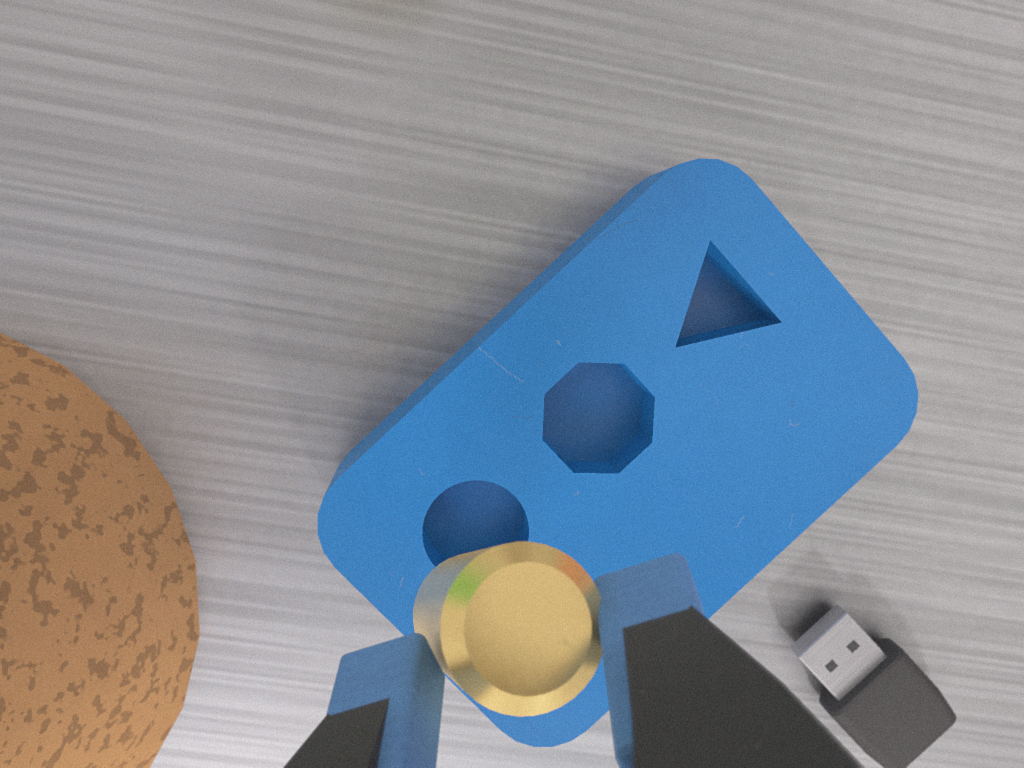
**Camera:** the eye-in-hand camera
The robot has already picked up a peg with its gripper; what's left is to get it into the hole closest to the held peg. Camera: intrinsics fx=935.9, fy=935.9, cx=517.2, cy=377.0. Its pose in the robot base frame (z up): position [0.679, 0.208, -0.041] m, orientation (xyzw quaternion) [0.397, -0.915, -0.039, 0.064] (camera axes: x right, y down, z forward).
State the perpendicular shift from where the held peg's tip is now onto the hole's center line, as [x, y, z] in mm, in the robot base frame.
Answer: [3.3, -5.0, 0.0]

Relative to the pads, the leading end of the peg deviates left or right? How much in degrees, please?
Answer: left, 21°

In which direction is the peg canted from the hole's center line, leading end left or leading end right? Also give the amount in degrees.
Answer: left, 8°

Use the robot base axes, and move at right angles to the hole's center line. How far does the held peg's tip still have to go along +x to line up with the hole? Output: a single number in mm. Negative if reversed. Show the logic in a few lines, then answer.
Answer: Move right ≈ 2.1 mm, along [-0.59, -0.81, 0.00]
Move to the far side ≈ -5.7 mm, along [-0.81, 0.59, 0.00]
x: 2.1 × -0.59 + -5.7 × -0.81 = 3.4 mm
So: 3.4

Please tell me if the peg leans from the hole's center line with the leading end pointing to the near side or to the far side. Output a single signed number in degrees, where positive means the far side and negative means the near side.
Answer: 18

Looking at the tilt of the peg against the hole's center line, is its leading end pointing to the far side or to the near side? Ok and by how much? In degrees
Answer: far side, 18°

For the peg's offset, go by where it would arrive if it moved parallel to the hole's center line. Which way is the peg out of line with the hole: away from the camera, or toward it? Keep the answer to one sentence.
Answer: It is out of line away from the camera.

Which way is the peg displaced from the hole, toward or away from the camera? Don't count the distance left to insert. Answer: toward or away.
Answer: away

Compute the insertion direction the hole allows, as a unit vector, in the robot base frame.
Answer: [0.00, 0.00, -1.00]

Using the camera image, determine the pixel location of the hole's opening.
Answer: [475, 532]

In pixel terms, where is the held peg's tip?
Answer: [471, 613]

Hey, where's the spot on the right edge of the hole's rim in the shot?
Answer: [528, 525]

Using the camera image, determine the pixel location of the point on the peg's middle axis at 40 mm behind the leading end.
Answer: [525, 627]

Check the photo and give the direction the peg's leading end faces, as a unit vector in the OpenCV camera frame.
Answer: [-0.18, 0.21, 0.96]

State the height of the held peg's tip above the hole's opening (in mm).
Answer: 18.8 mm

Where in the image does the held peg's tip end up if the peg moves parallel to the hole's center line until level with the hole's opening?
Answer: [466, 569]
